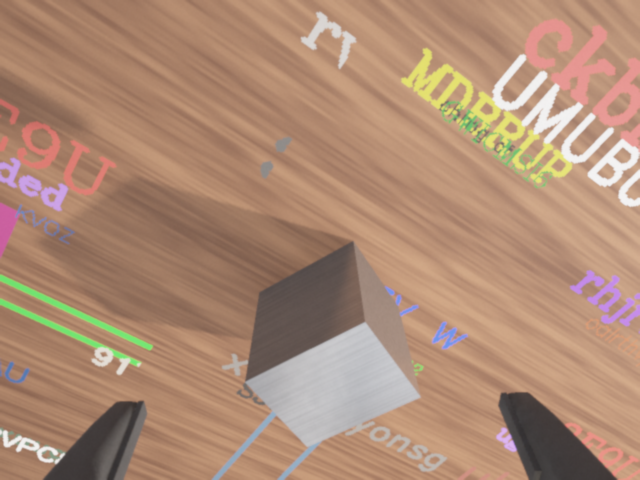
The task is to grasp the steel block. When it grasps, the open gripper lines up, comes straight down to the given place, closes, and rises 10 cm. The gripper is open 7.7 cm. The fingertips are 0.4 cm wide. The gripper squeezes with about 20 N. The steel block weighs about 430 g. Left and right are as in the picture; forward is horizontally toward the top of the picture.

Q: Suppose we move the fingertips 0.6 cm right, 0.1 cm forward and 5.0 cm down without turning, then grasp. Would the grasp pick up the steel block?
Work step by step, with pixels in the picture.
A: Open fingertips: (212, 278) and (466, 272)
Their height above the table: 2.0 cm
Way in: clear.
The fingers overlap it by 2.4 cm from their tips.
They meet a corner or a slope.
That's too steep for friction to hold.
Answer: No.

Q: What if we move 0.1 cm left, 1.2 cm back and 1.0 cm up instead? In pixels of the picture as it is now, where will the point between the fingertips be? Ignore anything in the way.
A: (318, 477)

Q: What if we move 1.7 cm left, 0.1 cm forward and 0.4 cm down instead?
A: (247, 385)

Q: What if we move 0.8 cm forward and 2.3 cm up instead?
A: (325, 469)

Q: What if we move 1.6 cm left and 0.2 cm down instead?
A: (249, 395)

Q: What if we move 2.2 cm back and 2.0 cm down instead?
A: (321, 404)
